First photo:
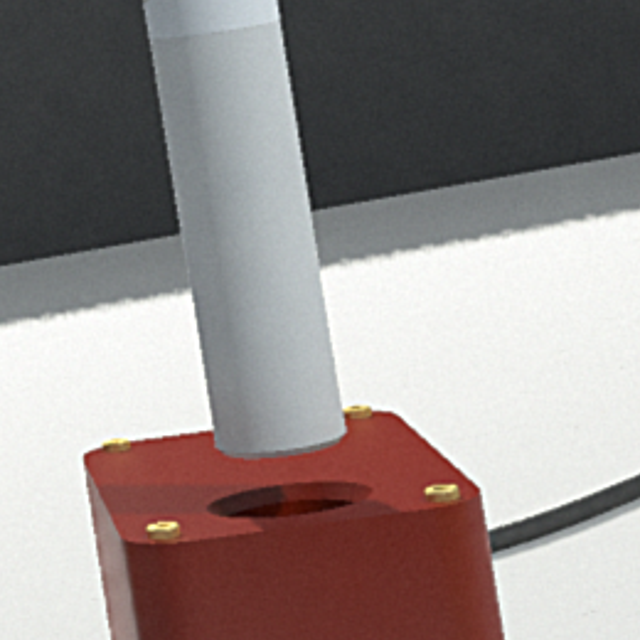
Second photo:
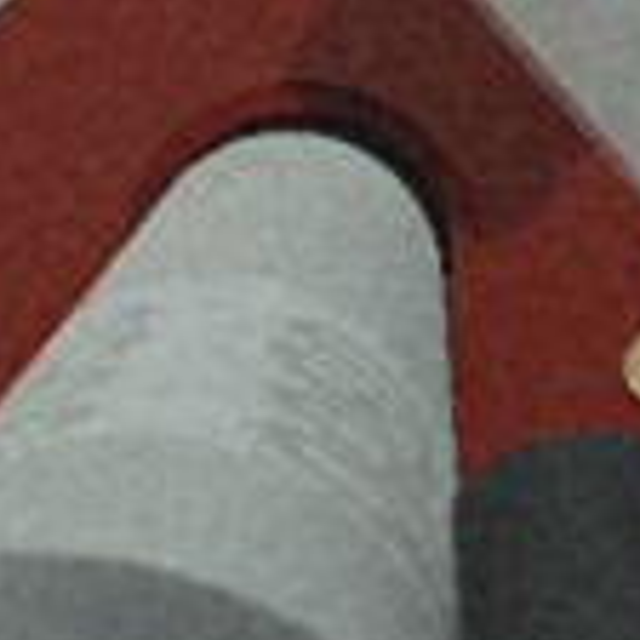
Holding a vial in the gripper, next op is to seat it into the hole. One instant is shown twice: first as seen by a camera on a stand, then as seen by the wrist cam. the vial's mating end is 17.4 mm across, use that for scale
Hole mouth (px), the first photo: [289, 499]
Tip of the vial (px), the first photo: [281, 445]
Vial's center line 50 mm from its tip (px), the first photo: [222, 79]
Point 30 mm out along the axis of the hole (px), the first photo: [254, 279]
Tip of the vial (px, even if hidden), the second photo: [290, 283]
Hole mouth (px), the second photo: [301, 264]
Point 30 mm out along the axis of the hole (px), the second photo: [272, 351]
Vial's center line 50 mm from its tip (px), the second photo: [231, 472]
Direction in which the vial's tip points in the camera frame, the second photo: [0.09, 0.03, 1.00]
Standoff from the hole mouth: 7 mm
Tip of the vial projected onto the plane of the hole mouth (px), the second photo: [296, 265]
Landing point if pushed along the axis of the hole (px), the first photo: [290, 499]
